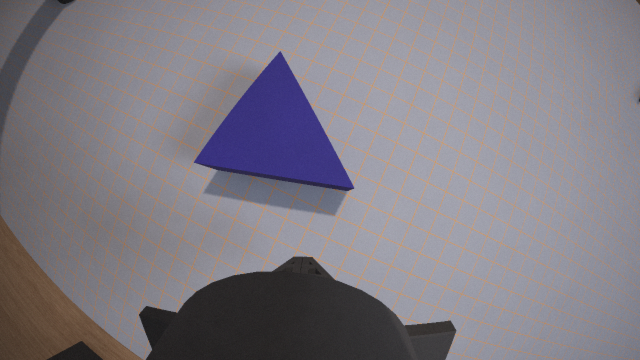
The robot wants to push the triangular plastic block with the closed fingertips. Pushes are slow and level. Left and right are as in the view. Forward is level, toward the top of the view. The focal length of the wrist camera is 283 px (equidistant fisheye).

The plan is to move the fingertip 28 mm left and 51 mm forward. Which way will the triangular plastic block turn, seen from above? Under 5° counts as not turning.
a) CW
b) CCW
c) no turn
a
